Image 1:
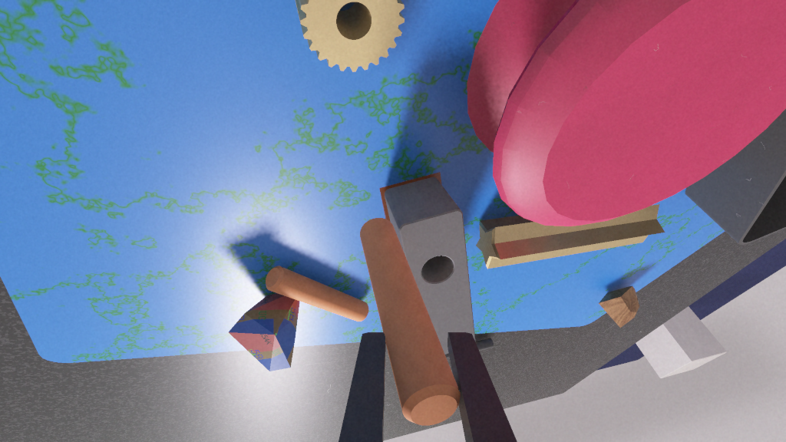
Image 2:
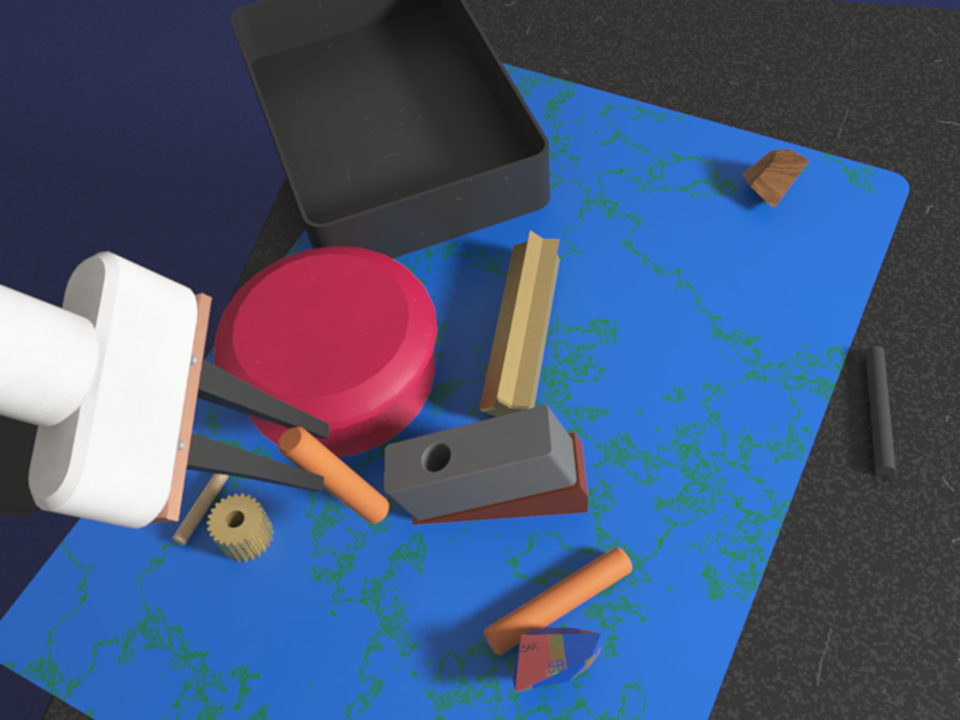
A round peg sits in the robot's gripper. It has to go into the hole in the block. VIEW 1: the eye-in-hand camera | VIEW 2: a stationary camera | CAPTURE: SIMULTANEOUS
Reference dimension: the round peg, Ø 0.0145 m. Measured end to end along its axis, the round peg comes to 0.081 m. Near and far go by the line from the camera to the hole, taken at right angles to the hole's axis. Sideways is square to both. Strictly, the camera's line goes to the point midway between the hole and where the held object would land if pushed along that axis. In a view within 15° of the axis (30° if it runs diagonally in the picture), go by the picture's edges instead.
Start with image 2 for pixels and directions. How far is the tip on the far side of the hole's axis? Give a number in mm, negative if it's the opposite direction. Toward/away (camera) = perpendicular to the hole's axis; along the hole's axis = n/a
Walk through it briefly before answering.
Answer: Image 2: tip at [377, 510], hole at [436, 457]
Image 1: tip at [376, 231], hole at [438, 270]
Let g be the gap along the axis, d the offset away from image 2's camera, and s the offset downward in image 2
s ≈ 39.7 mm
In image 2 it looks 1.9 mm out along the axis: 0.61 g + 0.79 d - 0.05 s = 1.9
In image 1 it looks -25.5 mm out along the axis: 0.67 g - 0.34 d - 0.66 s = -25.5
Solving: g = 2.5 mm, d = 3.0 mm
=> +3.0

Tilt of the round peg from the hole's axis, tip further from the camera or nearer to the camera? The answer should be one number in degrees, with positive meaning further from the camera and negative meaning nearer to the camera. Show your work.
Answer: Tip at [377, 510]
50 mm back along its center line: [326, 468]
If it were straight, that would be at [326, 468]
The difference has a component of 0.0 px further from the camera
At about 1.62 px/mm, that's 0.0 / 1.62 = 0.0 mm
Its tail end leans asin(0.0 / 50) = 0° that way
=> 0
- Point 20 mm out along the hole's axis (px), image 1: [452, 298]
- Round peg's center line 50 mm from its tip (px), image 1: [404, 316]
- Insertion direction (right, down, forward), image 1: [-0.20, -0.50, 0.84]
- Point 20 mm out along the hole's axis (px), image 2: [418, 439]
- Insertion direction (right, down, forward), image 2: [0.39, 0.51, 0.77]
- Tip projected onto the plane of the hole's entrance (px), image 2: [379, 512]
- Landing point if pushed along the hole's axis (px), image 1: [375, 228]

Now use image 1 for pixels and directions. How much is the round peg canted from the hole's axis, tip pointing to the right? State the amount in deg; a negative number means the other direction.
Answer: 0
